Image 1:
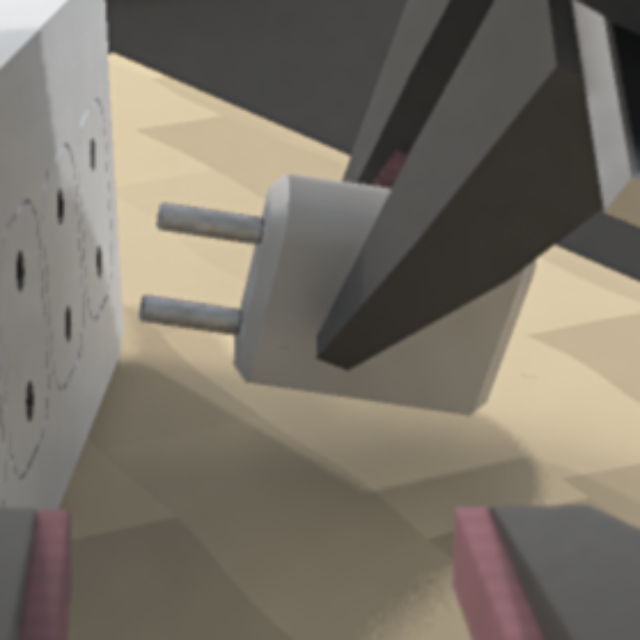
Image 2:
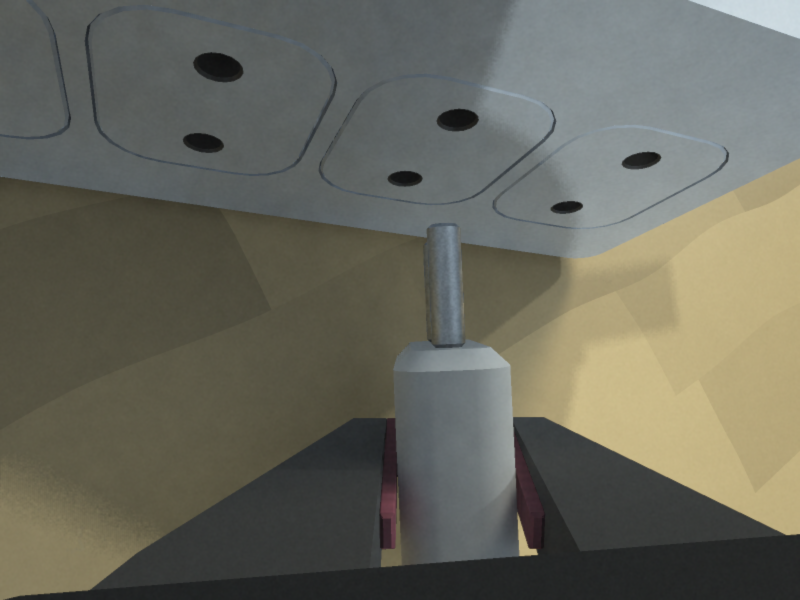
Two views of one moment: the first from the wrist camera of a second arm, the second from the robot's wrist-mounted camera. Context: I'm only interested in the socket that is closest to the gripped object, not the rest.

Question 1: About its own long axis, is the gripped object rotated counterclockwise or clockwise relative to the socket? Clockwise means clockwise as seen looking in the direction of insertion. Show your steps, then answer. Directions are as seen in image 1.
Across its tip, its midline runs from [138, 317] to [159, 205]
Matched to the socket, that would run from [137, 332] to [160, 191]
So it's rolled about 23° counterclockwise
Answer: counterclockwise

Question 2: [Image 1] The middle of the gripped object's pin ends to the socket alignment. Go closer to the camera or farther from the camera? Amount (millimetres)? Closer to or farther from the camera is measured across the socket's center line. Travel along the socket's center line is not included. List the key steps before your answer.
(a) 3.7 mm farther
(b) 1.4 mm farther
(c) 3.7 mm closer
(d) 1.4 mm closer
Image 1: tip at [148, 262], socket at [64, 265]
Image 2: tip at [439, 234], socket at [429, 152]
Let g be the gap along the axis, d the offset away from image 1's camera, and s the offset downward in image 1
s ≈ -0.4 mm
In image 1 it looks 13.0 mm out along the axis: 0.98 g + 0.18 d = 13.0
In image 2 it looks 1.3 mm across the axis (right is positive): 0.74 d - 0.68 s = 1.3
Solving: g = 13.0 mm, d = 1.4 mm
Answer: d

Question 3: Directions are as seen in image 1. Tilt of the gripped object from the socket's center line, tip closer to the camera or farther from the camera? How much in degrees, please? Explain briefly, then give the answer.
If it were straight, the gripped object would be seen about 82° from end-on
It's seen about 93° from end-on
Its back end leans 93 - 82 = 11° farther from the camera, so its tip points closer to the camera
Answer: closer, 11 deg
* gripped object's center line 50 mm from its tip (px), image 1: [468, 310]
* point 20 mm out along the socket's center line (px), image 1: [193, 264]
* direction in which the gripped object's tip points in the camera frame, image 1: [-0.99, -0.15, -0.03]
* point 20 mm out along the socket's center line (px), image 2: [431, 279]
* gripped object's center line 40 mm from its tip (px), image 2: [452, 511]
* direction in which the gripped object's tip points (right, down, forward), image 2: [-0.04, -1.00, 0.03]
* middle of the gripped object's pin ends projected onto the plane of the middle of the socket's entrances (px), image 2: [437, 154]
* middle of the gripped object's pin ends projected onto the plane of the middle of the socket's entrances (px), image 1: [66, 263]

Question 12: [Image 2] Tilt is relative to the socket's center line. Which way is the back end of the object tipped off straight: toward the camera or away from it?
The back end is tipped away from the camera.
